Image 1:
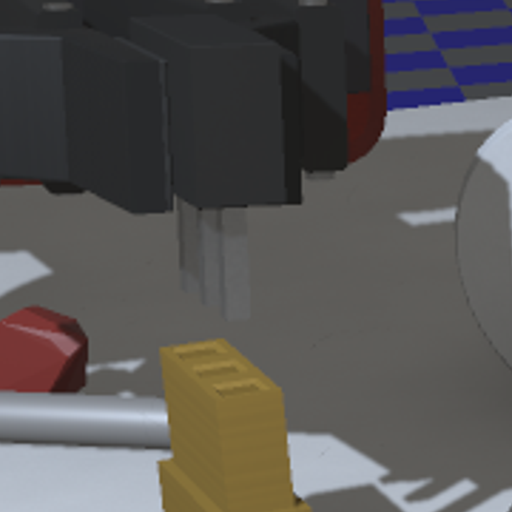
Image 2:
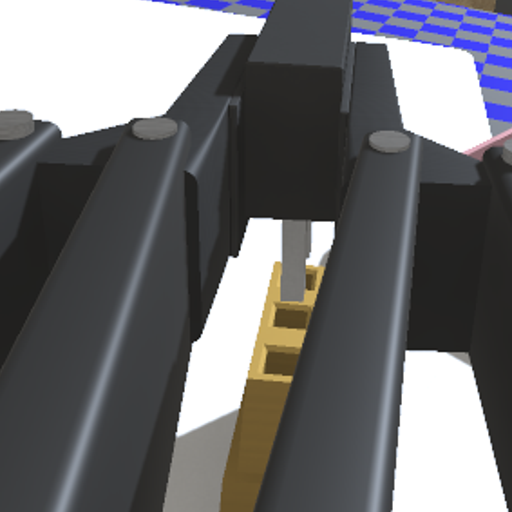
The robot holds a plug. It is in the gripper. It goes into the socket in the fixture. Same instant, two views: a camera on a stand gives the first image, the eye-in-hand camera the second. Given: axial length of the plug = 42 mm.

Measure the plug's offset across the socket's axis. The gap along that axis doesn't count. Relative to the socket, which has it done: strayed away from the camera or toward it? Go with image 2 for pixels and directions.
away
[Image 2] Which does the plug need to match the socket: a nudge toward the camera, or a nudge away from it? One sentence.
It needs a nudge toward the camera.
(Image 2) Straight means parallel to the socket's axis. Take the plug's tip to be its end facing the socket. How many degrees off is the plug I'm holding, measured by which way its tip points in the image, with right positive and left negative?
4.5°
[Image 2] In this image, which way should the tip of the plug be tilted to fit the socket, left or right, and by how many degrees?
Left, 4.5 degrees
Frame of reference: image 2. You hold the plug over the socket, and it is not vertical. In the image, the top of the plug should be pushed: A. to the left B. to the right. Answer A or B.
B
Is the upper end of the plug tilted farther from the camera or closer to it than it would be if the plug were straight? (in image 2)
closer
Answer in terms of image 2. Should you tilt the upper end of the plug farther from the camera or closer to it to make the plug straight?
farther
